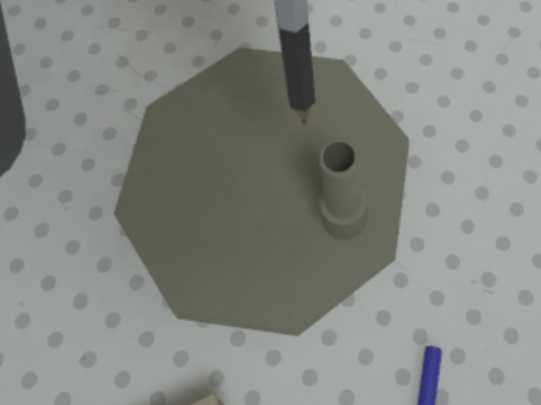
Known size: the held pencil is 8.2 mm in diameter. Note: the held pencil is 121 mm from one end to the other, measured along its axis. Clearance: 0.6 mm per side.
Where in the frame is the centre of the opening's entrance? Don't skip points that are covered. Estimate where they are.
(339, 156)

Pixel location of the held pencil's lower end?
(304, 122)

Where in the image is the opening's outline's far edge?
(336, 141)

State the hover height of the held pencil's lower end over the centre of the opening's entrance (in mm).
8

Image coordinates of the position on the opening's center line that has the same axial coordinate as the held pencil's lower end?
(338, 146)

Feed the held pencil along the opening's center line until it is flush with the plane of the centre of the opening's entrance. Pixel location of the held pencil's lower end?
(306, 133)

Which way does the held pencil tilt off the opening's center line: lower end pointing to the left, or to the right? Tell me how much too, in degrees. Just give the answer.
1 deg left

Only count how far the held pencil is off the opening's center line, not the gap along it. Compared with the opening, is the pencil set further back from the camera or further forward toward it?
Further back

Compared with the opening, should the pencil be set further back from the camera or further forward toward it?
Further forward
